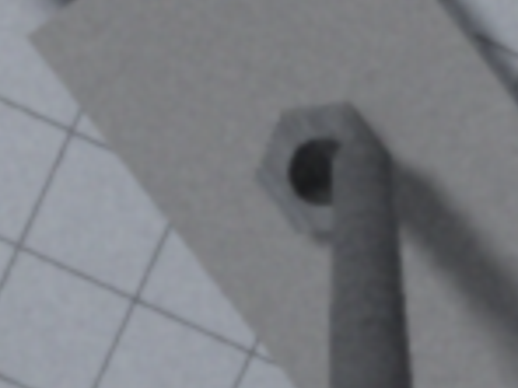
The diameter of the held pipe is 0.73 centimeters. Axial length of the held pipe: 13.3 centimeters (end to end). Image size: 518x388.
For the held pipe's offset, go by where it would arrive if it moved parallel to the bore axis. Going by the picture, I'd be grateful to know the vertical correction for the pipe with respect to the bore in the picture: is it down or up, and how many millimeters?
Down, 2 mm
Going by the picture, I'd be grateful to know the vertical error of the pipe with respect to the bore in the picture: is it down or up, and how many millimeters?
Up, 2 mm
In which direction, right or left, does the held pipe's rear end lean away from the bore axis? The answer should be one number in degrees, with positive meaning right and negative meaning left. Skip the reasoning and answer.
1
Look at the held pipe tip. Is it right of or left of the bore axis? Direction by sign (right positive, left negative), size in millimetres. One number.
5
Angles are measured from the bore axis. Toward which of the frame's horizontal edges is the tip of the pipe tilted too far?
Toward the top edge
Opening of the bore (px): (322, 172)
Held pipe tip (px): (363, 167)
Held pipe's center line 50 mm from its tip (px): (368, 327)
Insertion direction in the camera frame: [0.01, -0.05, 1.00]
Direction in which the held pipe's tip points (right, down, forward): [-0.01, -0.13, 0.99]
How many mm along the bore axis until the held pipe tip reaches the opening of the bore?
Unclear when looking along the axis: roughly 0 to 15 mm. A side view would help.
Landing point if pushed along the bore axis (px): (363, 157)
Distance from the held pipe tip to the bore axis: 5 mm
